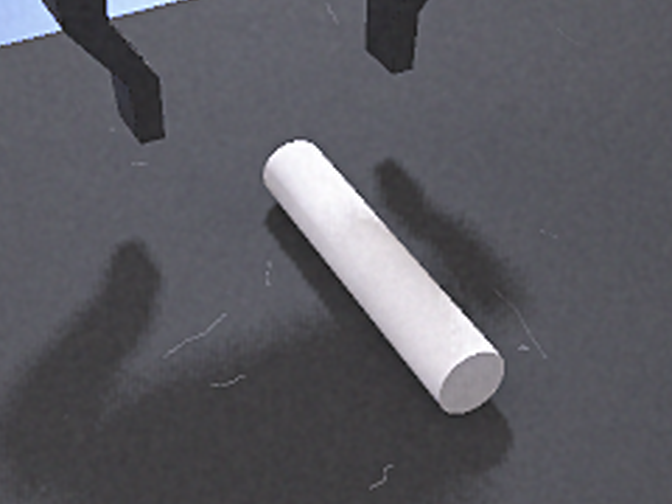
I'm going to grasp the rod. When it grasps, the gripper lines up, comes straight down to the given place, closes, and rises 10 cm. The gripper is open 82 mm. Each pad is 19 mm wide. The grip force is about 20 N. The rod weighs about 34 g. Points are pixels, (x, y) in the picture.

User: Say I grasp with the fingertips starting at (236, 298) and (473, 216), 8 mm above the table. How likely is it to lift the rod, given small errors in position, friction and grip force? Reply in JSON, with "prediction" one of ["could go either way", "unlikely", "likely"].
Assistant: {"prediction": "likely"}
